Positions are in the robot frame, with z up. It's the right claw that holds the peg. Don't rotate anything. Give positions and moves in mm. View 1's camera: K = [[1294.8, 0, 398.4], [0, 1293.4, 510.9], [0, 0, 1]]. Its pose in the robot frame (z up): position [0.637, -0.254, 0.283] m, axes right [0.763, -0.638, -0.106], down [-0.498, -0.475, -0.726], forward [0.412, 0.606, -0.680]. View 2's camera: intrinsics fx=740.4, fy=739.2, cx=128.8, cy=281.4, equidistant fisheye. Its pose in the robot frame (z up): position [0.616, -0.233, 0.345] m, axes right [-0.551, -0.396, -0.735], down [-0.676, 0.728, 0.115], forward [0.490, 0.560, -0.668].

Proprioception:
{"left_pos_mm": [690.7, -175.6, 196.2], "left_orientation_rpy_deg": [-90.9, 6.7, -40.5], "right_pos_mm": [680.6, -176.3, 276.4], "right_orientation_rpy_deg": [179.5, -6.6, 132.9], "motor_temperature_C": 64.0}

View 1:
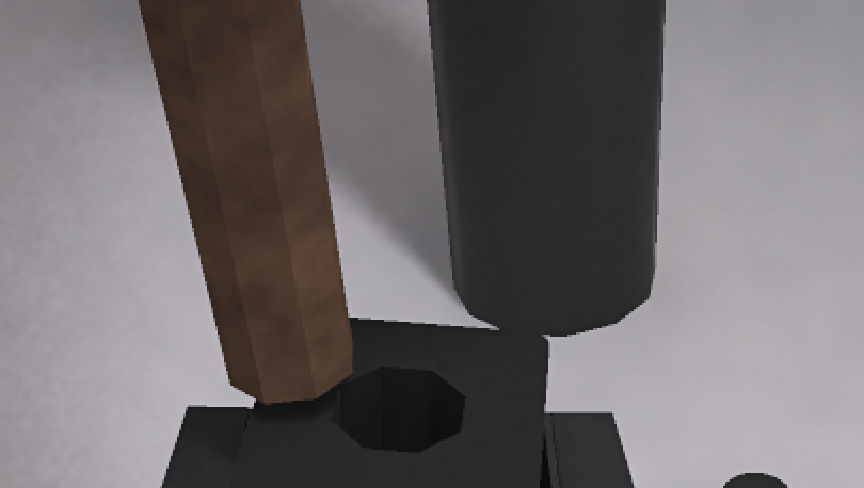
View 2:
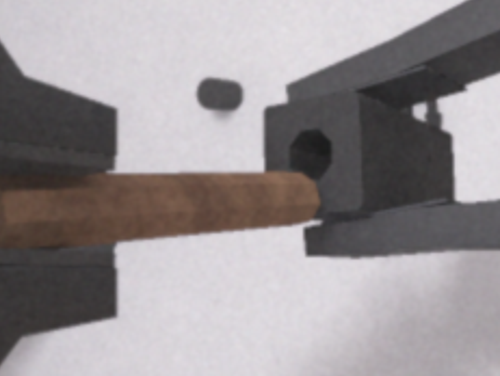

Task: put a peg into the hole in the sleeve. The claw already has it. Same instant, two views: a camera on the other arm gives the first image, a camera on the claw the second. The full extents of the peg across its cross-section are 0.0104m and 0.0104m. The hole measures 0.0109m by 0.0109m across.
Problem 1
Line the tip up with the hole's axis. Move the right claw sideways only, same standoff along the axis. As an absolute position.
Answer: [685.6, -184.4, 275.3]
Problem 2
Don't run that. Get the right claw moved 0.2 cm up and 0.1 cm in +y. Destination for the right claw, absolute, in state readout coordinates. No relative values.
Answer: [680.6, -175.3, 278.4]
